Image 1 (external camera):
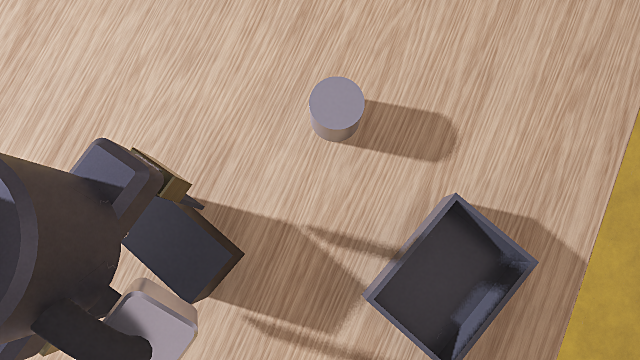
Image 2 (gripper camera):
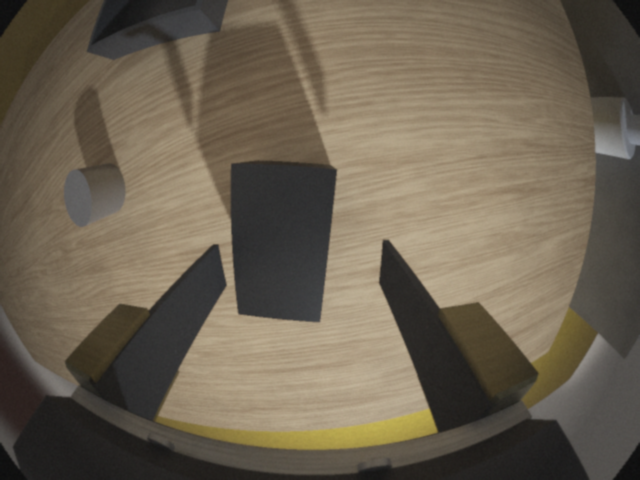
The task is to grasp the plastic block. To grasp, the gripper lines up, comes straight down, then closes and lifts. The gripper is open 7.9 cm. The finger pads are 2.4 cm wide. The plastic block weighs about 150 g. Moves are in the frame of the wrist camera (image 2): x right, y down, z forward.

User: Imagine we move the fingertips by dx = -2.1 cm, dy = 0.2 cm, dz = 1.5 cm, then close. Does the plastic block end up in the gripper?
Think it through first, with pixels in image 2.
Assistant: Open fingertips: [200, 265] and [335, 263]
Their height above the table: 3.0 cm
Way in: clear.
The fingers overlap it by 1.8 cm from their tips.
Width at the pads: 4.7 cm
Once gripped, the pads press on it about 5° from head-on.
Weight: about 150 g
Center of mass: [285, 235], 1.5 cm horizontally from the middle of where it's gripped
The pads can hold that.
Answer: Yes

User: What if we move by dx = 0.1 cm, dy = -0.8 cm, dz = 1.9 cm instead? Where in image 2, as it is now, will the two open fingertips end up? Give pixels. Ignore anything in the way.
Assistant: [237, 249] and [374, 245]

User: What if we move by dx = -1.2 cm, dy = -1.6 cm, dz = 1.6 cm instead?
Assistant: [215, 234] and [352, 230]

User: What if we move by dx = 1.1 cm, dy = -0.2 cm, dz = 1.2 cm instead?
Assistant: [250, 260] and [395, 256]

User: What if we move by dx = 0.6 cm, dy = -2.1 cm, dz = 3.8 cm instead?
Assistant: [253, 227] and [374, 224]

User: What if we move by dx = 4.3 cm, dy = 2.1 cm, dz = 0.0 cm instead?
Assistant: [307, 308] and [452, 297]

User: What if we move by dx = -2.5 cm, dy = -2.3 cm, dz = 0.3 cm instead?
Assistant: [185, 221] and [329, 215]

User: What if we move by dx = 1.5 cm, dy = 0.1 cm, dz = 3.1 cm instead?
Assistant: [264, 262] and [390, 259]
